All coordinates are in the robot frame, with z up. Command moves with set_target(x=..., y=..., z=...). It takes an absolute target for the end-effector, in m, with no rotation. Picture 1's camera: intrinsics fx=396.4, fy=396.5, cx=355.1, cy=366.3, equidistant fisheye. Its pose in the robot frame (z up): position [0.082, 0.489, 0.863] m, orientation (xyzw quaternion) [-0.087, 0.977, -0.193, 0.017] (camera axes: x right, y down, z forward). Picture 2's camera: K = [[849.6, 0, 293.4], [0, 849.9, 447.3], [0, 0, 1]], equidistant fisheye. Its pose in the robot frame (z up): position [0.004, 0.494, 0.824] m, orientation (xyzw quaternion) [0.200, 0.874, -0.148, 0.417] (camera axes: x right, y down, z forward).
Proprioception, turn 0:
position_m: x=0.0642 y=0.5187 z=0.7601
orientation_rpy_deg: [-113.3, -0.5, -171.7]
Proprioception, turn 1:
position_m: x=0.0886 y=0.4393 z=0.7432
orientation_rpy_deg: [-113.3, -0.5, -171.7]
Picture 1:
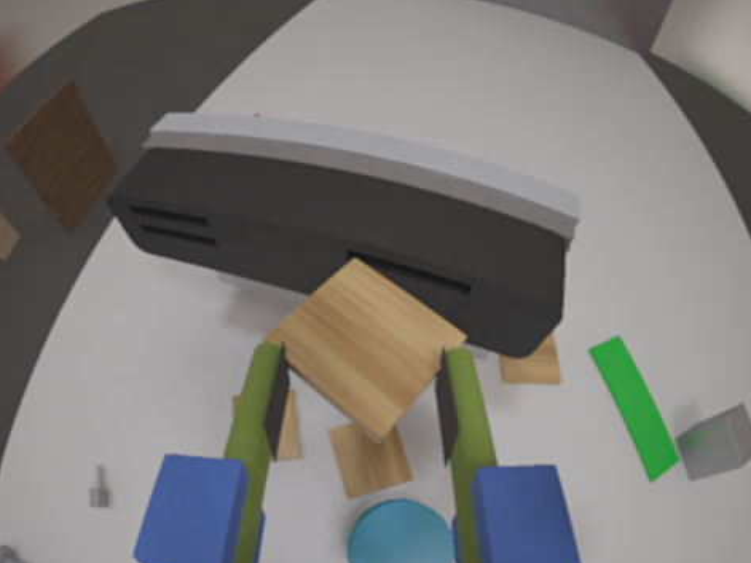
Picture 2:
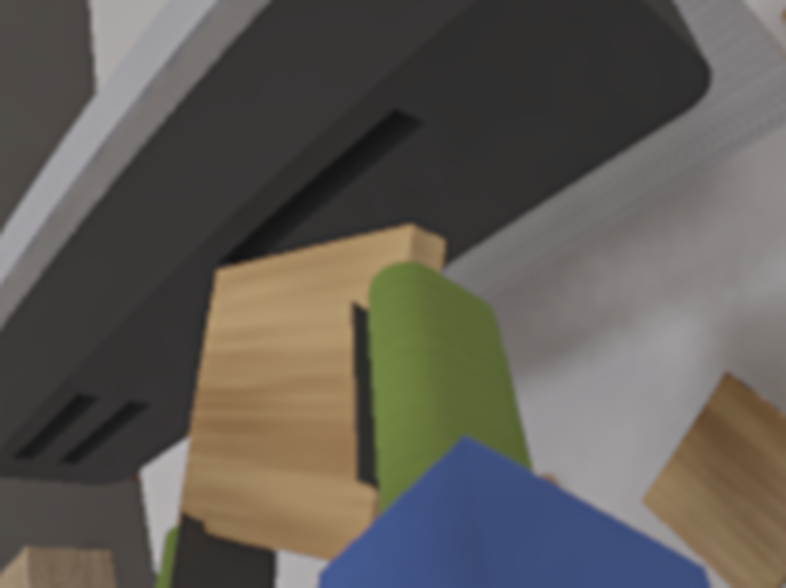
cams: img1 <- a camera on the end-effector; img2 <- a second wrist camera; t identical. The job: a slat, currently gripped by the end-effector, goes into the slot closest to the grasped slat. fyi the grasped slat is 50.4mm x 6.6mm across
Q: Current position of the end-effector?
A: x=0.0886 y=0.4393 z=0.7432

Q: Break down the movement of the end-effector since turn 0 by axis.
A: x=0.0244 y=-0.0794 z=-0.0169

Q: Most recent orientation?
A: [-113.3, -0.5, -171.7]
